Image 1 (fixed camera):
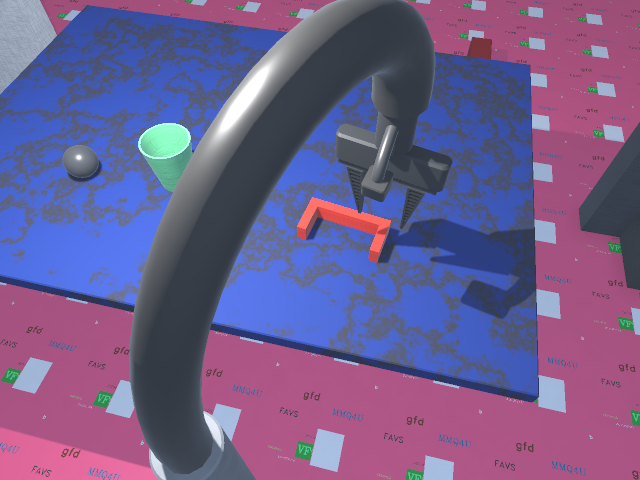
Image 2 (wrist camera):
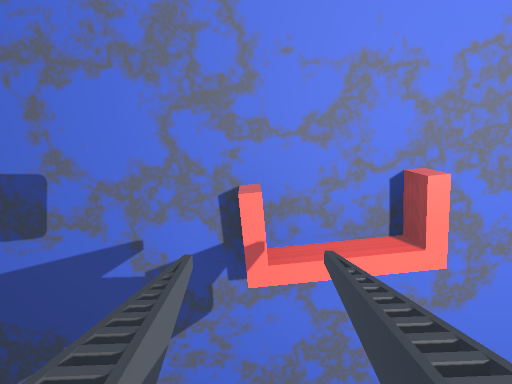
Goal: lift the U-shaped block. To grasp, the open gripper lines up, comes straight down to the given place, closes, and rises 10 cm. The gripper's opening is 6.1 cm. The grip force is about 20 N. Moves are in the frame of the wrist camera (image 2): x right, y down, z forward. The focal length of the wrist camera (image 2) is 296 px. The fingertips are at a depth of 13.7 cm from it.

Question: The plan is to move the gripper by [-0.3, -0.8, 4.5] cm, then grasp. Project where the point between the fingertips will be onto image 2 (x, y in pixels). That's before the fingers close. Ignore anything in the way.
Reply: [253, 228]

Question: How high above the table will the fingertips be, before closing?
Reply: 3.8 cm

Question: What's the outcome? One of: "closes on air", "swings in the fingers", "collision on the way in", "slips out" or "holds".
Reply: closes on air

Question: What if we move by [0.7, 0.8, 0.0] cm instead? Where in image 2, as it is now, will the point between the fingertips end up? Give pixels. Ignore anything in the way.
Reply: [273, 275]

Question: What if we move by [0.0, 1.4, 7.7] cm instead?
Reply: [257, 254]

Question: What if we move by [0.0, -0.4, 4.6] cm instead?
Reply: [258, 236]

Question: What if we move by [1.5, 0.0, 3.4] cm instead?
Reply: [284, 245]

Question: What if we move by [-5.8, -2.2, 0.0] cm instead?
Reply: [134, 211]

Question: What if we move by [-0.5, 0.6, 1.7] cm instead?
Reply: [249, 263]

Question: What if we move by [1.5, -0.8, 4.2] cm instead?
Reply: [282, 229]

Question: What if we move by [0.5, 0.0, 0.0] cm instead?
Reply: [269, 258]
